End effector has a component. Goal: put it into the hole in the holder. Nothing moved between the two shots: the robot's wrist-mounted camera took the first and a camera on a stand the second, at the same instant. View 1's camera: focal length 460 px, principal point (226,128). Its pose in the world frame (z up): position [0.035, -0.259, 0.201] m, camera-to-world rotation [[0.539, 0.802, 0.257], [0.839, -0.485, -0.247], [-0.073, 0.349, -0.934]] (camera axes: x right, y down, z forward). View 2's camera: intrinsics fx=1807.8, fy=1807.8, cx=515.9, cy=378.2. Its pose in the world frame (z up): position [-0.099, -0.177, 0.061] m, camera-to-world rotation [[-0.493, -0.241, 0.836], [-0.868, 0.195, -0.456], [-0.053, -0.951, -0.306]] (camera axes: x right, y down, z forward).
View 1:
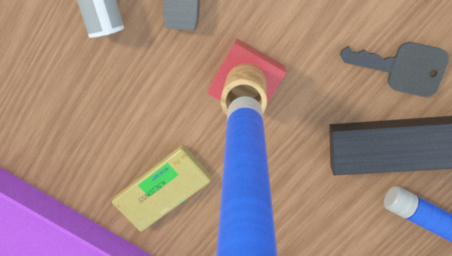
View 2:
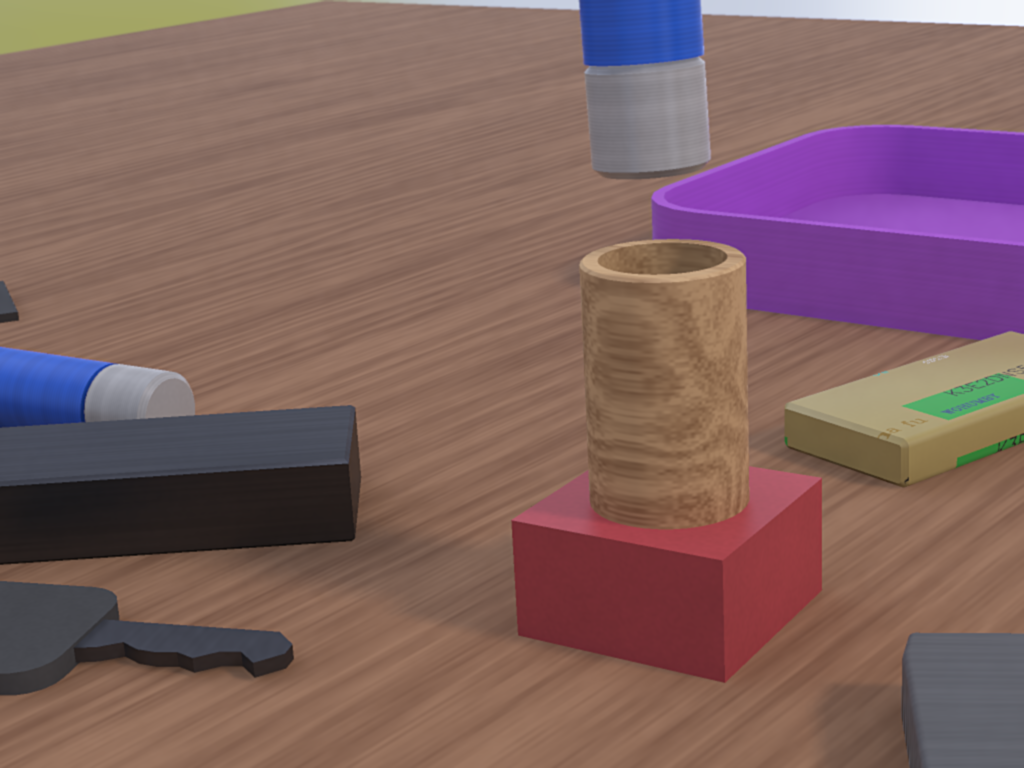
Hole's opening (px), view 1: (243,102)
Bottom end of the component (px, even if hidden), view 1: (245,111)
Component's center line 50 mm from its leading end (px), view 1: (245,169)
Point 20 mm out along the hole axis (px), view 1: (241,116)
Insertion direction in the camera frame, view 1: [0.07, -0.35, 0.93]
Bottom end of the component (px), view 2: (651,170)
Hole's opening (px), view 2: (662,258)
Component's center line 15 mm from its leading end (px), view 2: (642,46)
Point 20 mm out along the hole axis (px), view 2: (657,96)
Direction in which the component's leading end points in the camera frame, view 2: [0.09, 0.96, 0.25]
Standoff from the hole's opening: 10.8 mm
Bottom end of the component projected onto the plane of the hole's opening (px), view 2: (654,256)
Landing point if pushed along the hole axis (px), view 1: (245,104)
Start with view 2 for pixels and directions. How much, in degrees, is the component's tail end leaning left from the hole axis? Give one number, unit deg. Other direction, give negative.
+2.3
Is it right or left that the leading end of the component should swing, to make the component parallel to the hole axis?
Left
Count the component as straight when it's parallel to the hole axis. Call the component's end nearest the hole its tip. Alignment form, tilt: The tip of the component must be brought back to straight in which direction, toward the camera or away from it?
The tip must be brought back 3.1° away from the camera.
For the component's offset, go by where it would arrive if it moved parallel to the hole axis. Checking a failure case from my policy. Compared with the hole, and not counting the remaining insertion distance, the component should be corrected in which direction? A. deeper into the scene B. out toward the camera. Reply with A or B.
B
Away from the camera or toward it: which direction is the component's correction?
Toward the camera.
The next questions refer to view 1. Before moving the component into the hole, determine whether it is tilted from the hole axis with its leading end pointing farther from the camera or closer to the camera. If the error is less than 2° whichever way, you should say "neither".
Closer
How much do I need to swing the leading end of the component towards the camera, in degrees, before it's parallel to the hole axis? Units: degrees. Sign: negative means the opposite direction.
-2.9
